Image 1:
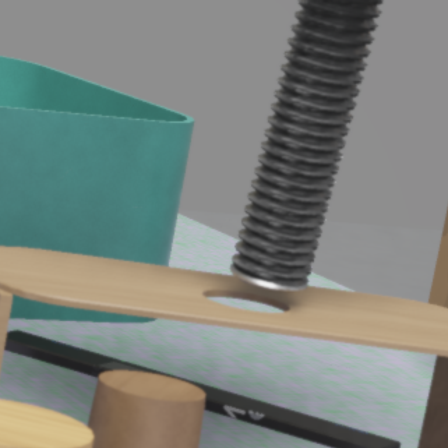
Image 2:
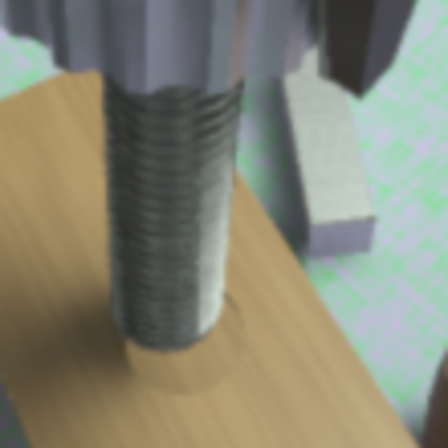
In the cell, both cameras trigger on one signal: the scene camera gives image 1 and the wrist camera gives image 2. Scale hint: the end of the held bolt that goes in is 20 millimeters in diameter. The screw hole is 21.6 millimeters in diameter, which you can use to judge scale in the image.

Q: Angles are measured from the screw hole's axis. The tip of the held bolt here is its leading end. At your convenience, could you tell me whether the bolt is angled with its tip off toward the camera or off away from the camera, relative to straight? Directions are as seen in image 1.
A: Away
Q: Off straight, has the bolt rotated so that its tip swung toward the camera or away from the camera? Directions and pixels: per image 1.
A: Away from the camera
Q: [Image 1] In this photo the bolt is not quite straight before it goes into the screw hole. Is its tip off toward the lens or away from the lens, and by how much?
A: Away from the lens, 6°
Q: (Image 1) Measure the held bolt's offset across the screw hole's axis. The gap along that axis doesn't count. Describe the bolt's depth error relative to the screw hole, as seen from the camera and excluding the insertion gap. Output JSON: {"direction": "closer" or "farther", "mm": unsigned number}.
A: {"direction": "farther", "mm": 2.2}
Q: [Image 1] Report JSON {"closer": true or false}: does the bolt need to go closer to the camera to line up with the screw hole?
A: {"closer": true}
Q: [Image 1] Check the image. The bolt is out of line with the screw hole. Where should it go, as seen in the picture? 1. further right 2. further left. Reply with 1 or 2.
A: 2
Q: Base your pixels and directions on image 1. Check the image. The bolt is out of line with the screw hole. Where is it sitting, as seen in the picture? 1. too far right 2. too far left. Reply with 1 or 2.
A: 1
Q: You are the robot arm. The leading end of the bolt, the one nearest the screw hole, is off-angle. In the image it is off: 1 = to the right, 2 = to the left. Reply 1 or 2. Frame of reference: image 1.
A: 2
